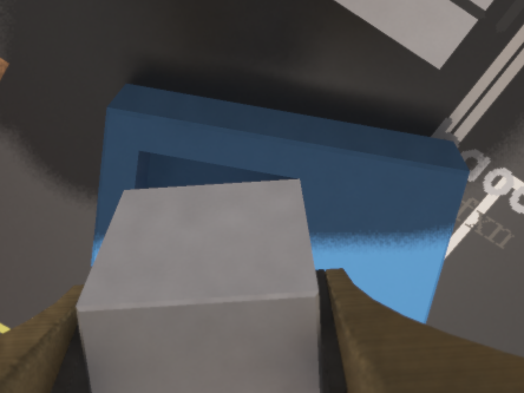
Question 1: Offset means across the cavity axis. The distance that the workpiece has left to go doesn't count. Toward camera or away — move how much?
15.4 mm away from the camera.
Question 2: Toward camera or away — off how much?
15.4 mm toward the camera.
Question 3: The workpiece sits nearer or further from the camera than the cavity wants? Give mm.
Nearer, 15.4 mm.
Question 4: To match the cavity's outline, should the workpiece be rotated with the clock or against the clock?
with
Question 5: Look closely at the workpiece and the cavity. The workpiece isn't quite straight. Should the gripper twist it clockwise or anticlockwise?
clockwise
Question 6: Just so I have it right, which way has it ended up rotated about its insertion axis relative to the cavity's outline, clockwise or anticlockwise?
Anticlockwise
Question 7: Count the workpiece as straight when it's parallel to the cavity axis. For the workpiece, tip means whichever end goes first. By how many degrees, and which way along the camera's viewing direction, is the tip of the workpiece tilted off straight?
3° away from the camera
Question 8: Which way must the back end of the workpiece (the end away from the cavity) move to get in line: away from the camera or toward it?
Away from the camera
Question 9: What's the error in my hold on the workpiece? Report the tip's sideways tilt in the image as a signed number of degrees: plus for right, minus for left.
-4°
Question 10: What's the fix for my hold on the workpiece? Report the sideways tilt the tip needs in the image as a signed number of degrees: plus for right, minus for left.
4°
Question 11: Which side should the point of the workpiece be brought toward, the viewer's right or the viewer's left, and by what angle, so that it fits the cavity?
The viewer's right, 4°
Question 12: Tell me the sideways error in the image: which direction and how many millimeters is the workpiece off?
Right, 2.2 mm
